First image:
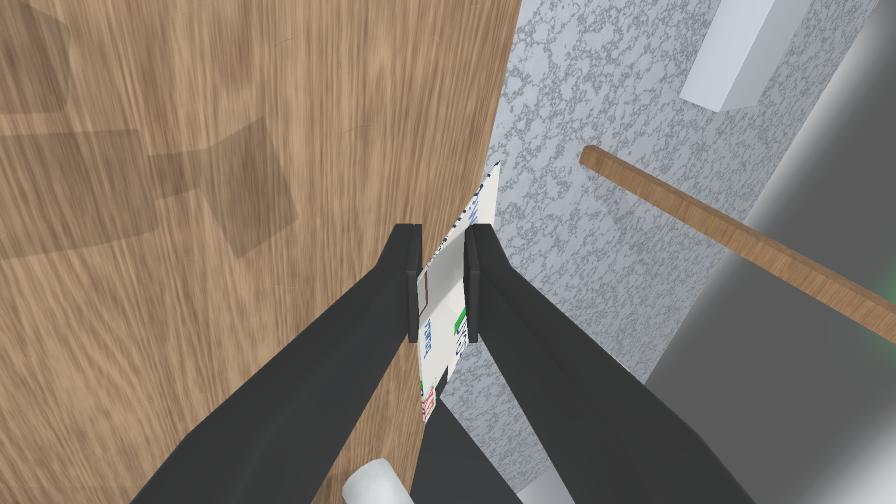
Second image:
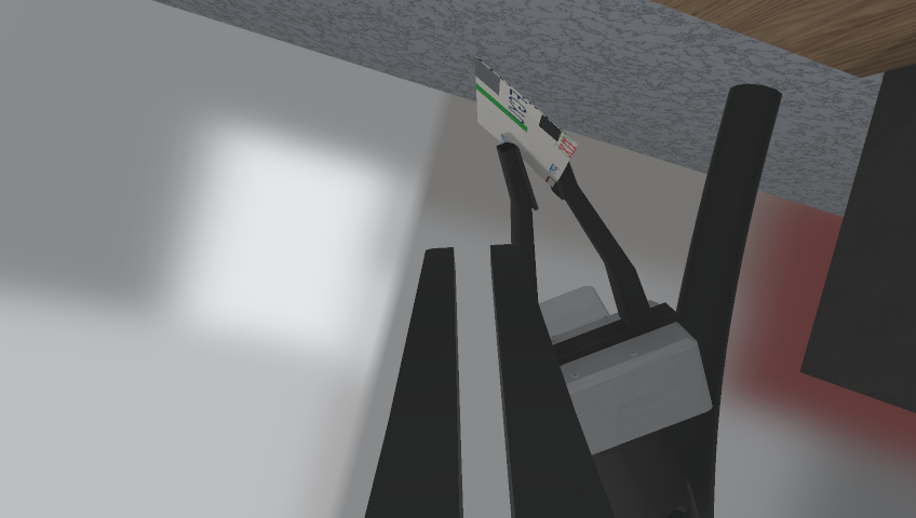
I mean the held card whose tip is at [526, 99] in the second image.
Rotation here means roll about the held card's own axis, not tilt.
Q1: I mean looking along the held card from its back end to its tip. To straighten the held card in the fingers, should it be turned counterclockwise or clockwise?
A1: Counterclockwise

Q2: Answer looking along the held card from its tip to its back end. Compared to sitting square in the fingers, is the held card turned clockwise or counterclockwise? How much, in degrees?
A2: Counterclockwise, 27 degrees
